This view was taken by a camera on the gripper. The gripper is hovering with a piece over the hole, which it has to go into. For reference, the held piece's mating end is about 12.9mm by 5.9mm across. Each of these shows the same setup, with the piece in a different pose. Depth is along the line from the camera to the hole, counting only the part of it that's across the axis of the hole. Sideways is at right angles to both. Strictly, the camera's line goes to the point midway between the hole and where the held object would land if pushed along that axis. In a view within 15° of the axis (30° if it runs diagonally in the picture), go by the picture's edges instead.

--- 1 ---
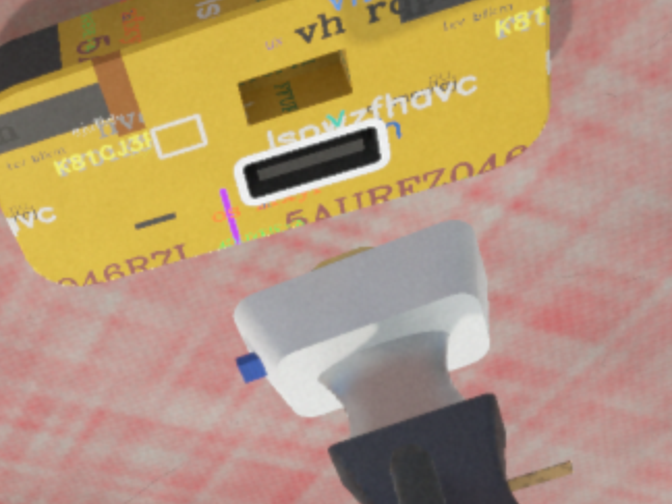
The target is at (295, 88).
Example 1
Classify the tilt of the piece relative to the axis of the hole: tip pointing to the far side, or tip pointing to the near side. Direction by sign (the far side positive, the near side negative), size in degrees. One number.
+3.2
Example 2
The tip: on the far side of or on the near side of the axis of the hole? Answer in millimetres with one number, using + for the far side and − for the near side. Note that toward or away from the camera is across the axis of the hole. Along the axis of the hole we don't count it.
+5.7
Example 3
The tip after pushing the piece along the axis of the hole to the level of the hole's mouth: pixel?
(297, 122)
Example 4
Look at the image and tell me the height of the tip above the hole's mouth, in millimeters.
28.9

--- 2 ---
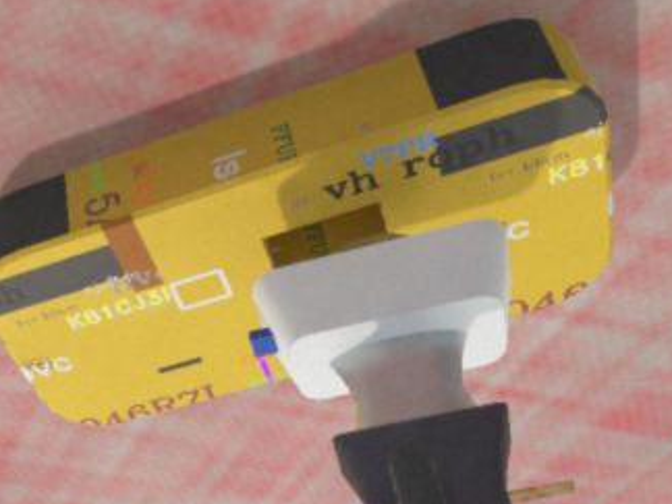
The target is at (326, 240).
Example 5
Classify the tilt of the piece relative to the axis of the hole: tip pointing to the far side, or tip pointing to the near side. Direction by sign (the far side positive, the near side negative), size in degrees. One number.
+3.1
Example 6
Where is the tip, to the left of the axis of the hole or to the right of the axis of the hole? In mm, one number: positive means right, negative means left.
+4.7
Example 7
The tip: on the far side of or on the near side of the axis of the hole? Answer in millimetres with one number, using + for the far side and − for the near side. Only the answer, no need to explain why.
-0.2
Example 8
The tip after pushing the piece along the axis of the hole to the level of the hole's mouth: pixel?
(363, 228)
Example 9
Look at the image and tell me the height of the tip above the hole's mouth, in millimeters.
2.8

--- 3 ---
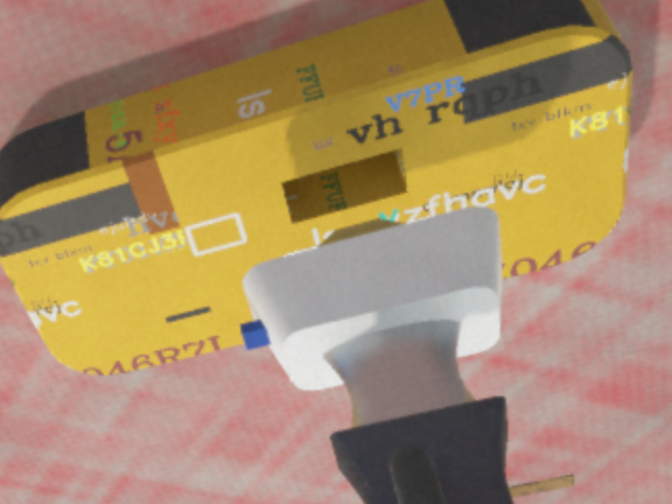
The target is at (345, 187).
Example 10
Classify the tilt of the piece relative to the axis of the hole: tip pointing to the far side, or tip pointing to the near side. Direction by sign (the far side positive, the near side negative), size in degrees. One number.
0.0
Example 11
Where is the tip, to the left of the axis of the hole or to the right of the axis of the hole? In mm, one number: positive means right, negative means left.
0.0
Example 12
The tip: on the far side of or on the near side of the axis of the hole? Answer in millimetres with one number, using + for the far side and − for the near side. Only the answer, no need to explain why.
0.0
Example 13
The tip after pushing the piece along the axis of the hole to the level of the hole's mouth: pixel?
(345, 187)
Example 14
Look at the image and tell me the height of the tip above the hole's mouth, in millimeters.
7.8
